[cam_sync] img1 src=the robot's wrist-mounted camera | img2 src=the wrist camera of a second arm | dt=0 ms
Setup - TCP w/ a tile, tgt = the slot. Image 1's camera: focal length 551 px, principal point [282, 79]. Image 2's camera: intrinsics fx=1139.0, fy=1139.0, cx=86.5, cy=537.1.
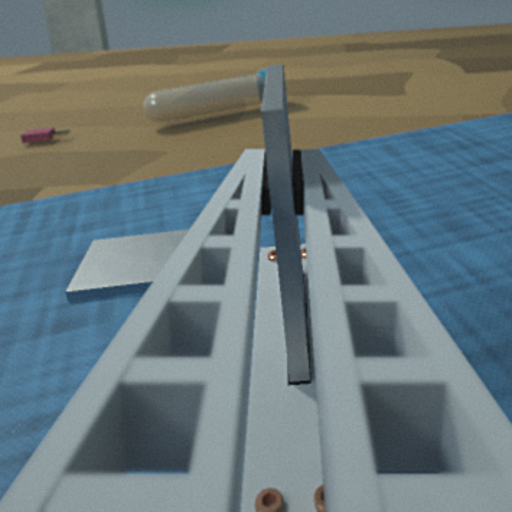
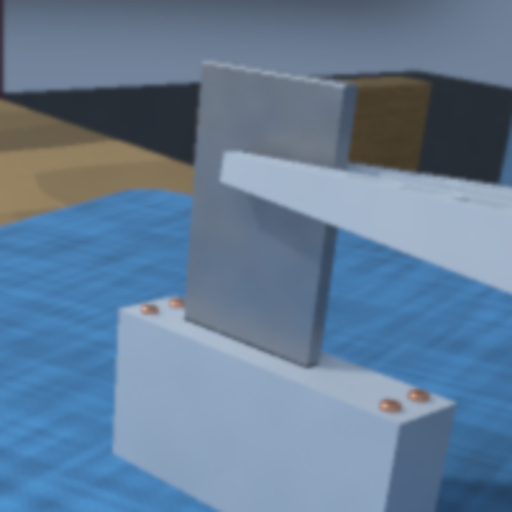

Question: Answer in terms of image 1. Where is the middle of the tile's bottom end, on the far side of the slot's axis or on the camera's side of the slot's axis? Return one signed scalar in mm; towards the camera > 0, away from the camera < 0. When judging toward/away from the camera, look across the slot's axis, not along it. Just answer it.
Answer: 0.0
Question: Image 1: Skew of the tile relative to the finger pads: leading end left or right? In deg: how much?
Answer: Right, 5 degrees
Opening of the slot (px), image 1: [297, 319]
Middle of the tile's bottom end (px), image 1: [297, 318]
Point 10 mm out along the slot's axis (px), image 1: [293, 278]
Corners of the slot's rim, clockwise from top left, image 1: [286, 272], [303, 271], [311, 382], [288, 384]
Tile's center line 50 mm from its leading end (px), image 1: [275, 94]
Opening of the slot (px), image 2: [248, 340]
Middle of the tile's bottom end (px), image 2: [248, 339]
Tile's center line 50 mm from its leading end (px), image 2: [274, 84]
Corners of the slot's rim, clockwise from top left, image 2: [182, 319], [195, 315], [321, 364], [306, 368]
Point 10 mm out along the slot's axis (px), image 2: [253, 293]
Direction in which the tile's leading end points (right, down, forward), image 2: [-0.03, 0.87, 0.49]
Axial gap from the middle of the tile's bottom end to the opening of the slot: 0.2 mm
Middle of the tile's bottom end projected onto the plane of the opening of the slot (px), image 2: [248, 340]
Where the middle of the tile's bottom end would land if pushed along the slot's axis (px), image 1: [297, 319]
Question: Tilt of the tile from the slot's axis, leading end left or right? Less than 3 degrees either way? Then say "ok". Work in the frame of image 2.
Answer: ok
